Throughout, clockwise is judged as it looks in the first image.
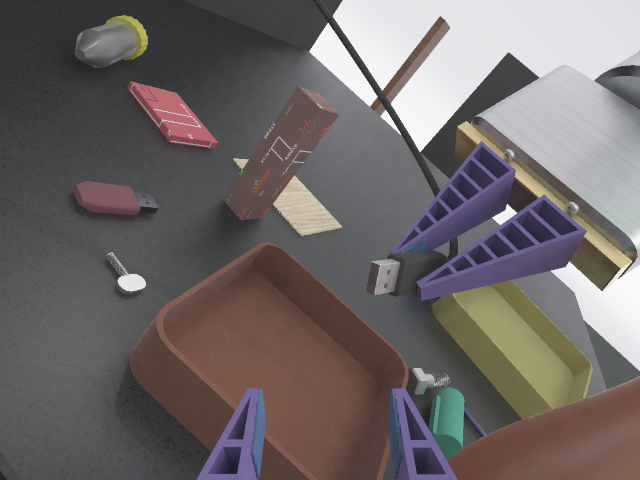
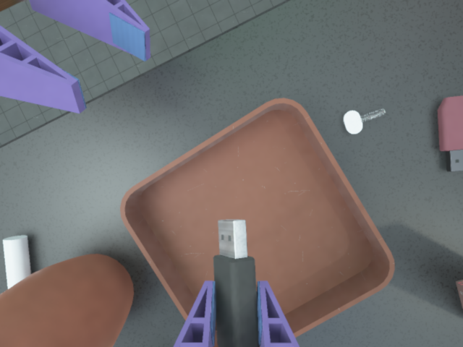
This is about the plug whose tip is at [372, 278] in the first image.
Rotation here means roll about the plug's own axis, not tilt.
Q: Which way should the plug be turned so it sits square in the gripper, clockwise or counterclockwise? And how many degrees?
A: 27.7° clockwise
